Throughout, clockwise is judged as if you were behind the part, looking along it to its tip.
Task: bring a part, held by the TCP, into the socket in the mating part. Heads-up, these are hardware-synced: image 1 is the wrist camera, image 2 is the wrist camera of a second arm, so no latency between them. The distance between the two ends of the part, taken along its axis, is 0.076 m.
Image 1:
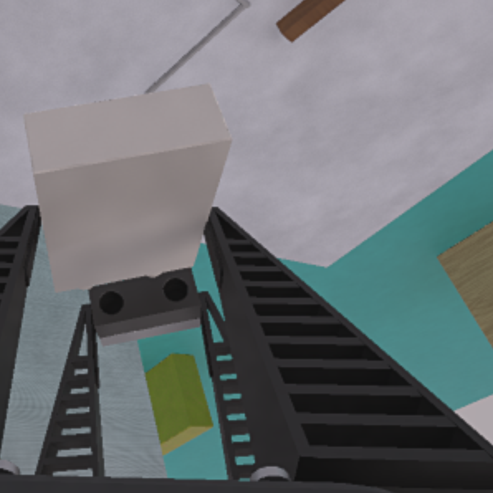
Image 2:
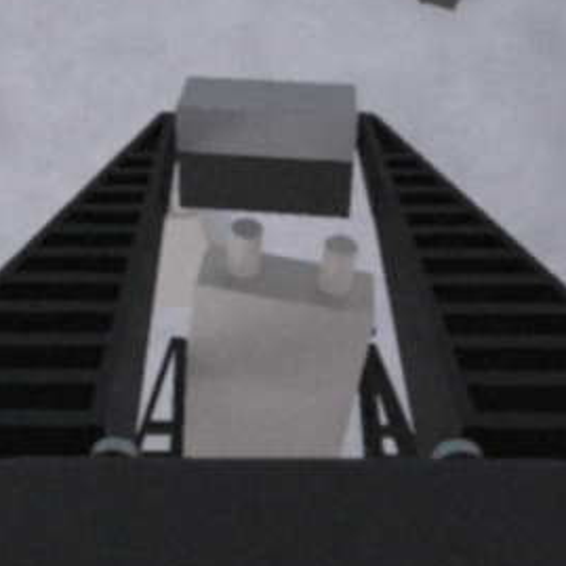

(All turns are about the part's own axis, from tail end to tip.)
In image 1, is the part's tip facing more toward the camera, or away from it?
Away
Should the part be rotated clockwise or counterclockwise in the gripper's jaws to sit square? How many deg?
12 degrees clockwise
